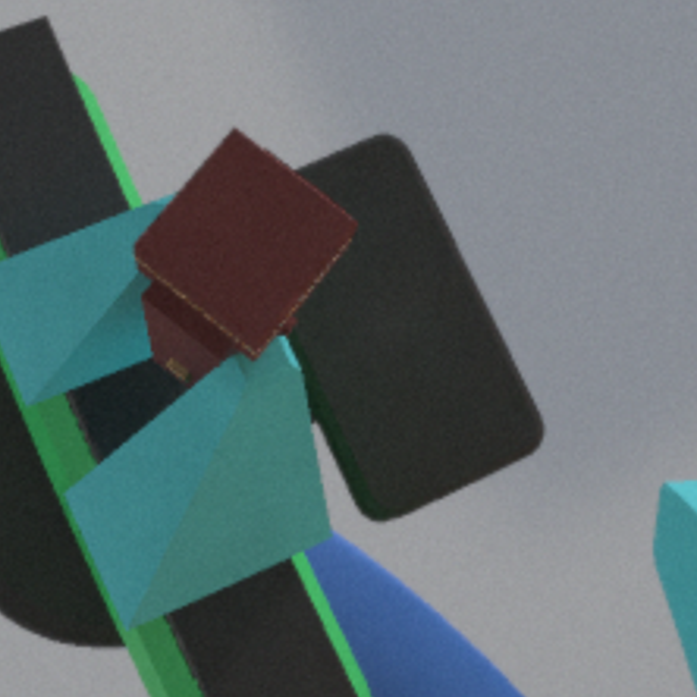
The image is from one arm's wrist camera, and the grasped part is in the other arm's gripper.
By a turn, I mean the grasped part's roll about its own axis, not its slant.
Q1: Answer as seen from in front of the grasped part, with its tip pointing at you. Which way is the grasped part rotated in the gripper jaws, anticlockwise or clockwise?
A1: Anticlockwise
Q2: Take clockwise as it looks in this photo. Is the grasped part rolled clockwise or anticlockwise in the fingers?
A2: Anticlockwise
